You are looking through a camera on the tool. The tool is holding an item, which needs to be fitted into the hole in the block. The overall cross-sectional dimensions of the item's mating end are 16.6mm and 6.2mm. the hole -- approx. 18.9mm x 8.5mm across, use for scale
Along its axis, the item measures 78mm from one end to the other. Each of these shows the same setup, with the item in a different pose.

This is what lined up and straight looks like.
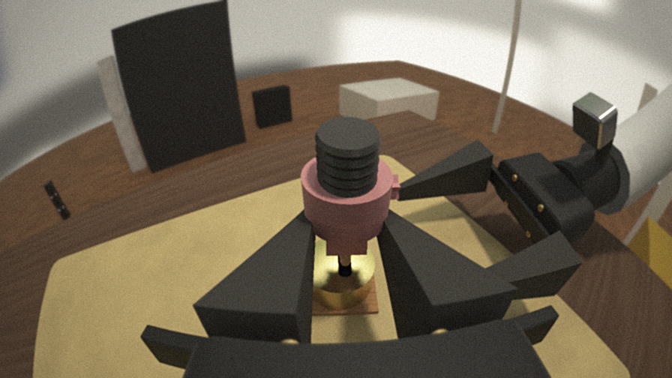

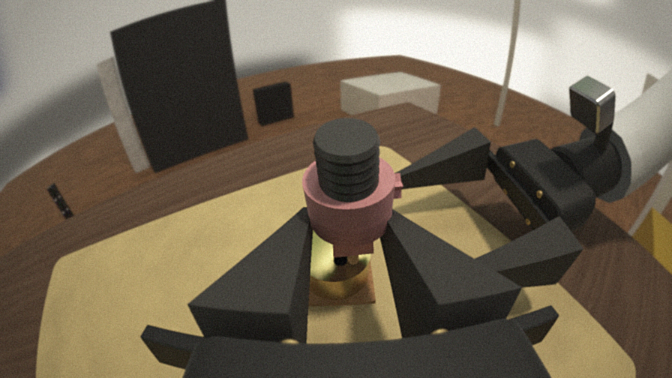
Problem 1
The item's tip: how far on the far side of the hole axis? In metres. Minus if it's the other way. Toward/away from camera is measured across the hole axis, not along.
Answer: -0.003

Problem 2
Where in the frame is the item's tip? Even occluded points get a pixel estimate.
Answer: (352, 255)

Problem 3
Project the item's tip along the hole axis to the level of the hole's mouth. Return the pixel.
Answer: (352, 257)

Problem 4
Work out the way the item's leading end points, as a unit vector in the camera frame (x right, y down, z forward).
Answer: [0.08, 0.77, 0.64]

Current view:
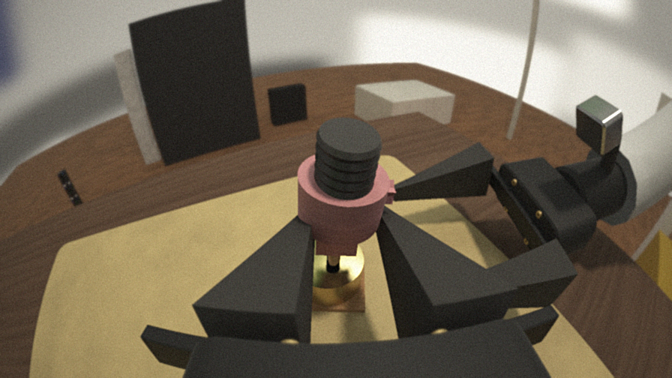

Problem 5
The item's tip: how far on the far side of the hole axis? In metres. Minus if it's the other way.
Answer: -0.002

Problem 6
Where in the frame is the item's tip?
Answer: (333, 256)

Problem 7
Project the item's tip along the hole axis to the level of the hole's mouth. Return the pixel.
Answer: (333, 263)

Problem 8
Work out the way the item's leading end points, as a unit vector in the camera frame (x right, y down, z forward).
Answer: [-0.09, 0.78, 0.62]

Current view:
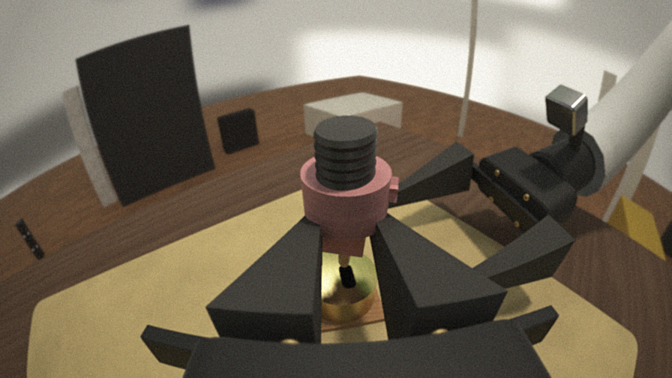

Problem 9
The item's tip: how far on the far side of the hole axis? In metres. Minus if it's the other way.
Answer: 0.004

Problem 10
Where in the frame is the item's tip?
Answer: (345, 258)

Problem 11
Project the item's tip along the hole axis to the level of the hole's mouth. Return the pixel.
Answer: (345, 270)

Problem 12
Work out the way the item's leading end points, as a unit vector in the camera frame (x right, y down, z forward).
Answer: [0.02, 0.84, 0.55]

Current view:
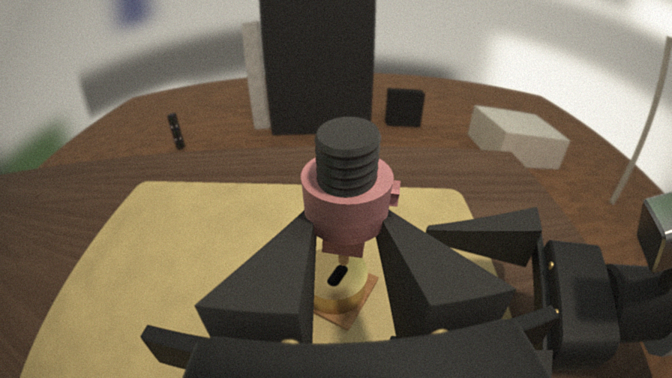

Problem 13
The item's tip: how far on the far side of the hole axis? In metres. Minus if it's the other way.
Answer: -0.002

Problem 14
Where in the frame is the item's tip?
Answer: (345, 256)

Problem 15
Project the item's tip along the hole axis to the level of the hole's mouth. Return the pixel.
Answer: (344, 278)

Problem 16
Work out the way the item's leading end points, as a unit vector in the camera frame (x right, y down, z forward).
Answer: [0.01, 0.80, 0.60]

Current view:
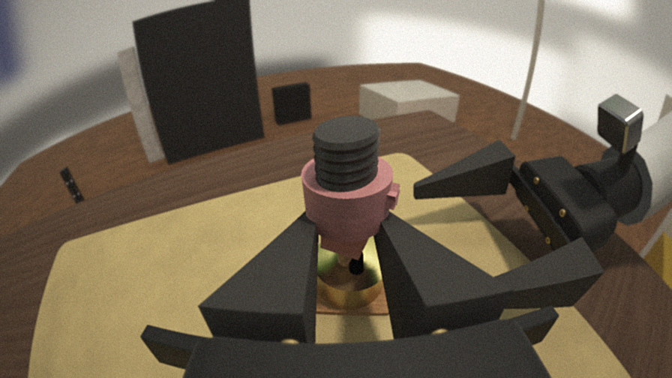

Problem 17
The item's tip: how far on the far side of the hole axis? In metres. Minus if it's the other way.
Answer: 0.002

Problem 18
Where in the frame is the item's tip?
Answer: (347, 258)

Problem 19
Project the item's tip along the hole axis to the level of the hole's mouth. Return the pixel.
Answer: (347, 258)

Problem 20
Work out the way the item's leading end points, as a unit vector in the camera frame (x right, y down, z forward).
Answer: [0.03, 0.83, 0.56]

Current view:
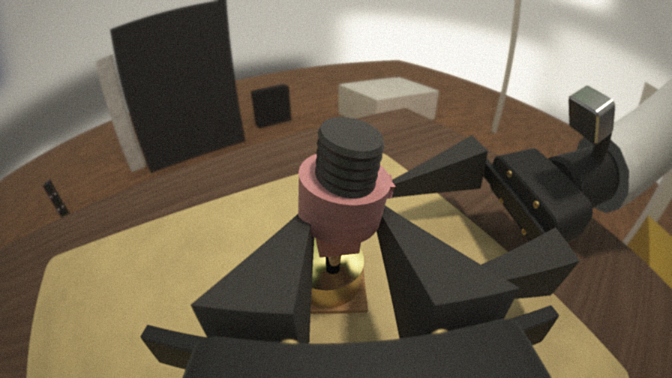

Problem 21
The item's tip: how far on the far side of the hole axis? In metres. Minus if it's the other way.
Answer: 0.000

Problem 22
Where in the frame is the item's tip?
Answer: (332, 256)

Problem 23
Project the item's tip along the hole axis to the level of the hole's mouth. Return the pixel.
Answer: (332, 261)

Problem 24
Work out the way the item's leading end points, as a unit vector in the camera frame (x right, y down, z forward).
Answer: [-0.11, 0.79, 0.60]

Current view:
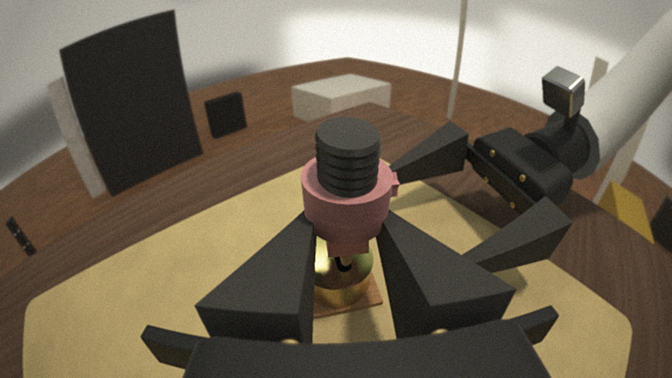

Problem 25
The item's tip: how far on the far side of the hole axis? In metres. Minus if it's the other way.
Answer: 0.002

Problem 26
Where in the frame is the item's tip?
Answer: (344, 256)

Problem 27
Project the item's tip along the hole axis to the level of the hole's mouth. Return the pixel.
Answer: (344, 256)

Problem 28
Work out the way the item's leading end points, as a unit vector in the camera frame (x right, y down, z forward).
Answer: [0.01, 0.80, 0.60]
